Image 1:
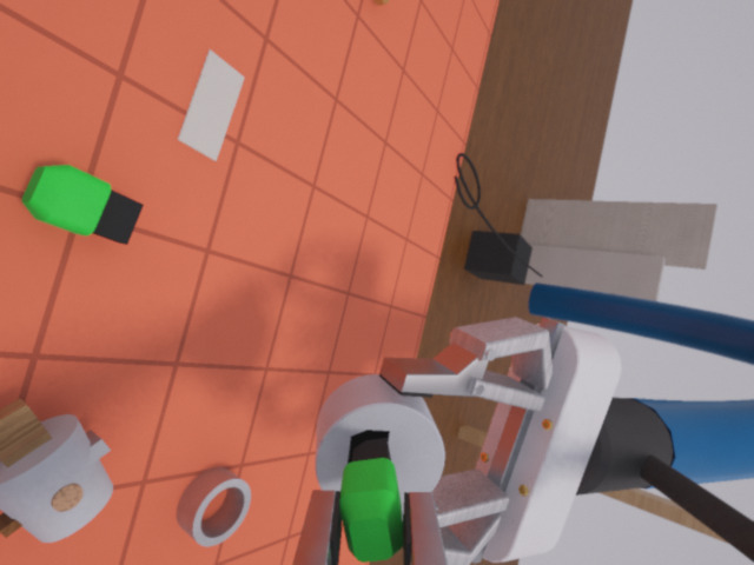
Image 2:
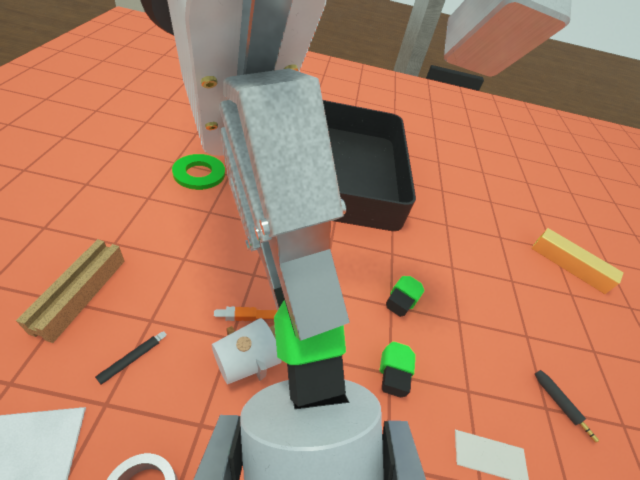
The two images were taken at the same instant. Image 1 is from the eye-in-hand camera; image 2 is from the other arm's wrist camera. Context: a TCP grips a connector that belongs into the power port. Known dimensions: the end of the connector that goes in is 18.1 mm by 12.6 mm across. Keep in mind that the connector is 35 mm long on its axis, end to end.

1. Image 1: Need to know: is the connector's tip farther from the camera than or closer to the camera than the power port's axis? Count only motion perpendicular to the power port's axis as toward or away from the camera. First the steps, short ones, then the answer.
Image 1: tip at [373, 461], power port at [367, 453]
Image 2: tip at [315, 395], power port at [319, 396]
Let g be the gap along the axis, d the offset away from image 1's camera, and s the offset to the right in image 1
s ≈ 1.7 mm
In image 1 it looks 3.0 mm out along the axis: 0.57 g + 0.82 d - 0.01 s = 3.0
In image 2 it looks 0.6 mm out along the axis: 0.9 g - 0.17 d - 0.41 s = 0.6
Solving: g = 1.9 mm, d = 2.4 mm
=> Farther

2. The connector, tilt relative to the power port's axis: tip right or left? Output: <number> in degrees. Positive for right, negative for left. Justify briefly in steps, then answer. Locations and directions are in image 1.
Tip at [373, 461]
30 mm back along its center line: [371, 527]
If it were straight, that would be at [384, 526]
The difference has a component of 13.3 px left
At about 3.45 px/mm, that's 13.3 / 3.45 = 3.9 mm
Its tail end leans asin(3.9 / 30) = 7° that way, so its tip points right
=> 7

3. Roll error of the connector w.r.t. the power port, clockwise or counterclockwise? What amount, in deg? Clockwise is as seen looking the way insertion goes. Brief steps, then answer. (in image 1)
Across its tip, its midline runs from [356, 463] to [391, 459]
Matched to the power port, that would run from [356, 459] to [391, 463]
So it's rolled about 17° counterclockwise
=> Counterclockwise, 17 degrees

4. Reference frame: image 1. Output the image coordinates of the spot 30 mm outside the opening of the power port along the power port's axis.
[377, 515]

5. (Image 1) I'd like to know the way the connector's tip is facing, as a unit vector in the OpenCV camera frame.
[0.02, -0.23, 0.97]

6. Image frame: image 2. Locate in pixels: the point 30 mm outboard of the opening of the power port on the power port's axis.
[315, 315]

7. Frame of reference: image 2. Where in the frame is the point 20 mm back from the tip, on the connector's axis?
[310, 338]

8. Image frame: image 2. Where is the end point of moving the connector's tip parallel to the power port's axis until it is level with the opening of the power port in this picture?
[315, 400]

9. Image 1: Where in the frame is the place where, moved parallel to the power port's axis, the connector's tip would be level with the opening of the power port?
[373, 458]

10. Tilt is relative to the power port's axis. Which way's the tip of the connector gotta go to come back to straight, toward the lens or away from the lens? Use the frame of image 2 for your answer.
Away

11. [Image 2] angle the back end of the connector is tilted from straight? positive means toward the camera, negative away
-7°
